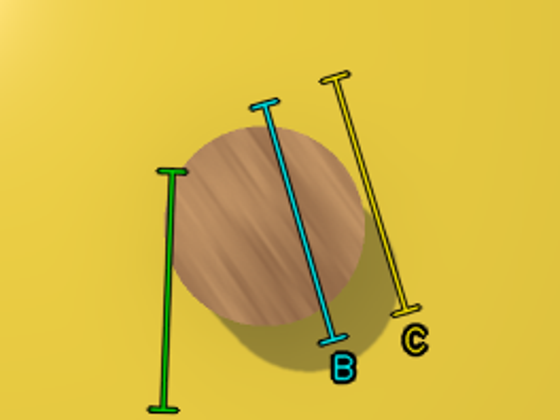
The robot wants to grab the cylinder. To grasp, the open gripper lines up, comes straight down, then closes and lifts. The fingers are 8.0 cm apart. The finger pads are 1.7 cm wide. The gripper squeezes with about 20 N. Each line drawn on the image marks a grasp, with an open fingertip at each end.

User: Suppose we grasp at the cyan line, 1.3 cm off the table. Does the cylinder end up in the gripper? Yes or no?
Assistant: Yes
